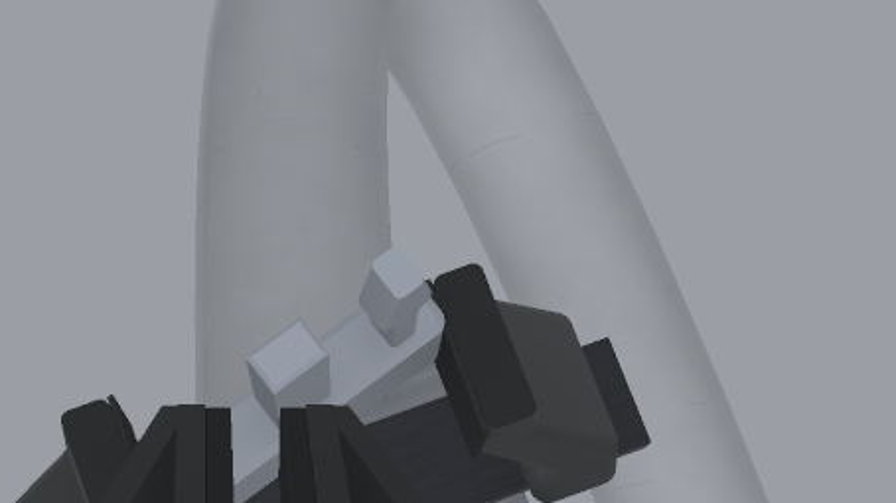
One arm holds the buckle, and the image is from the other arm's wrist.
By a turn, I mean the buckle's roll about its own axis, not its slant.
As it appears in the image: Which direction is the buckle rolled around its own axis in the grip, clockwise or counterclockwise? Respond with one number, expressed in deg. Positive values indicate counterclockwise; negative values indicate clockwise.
17
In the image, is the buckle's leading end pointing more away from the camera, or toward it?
toward
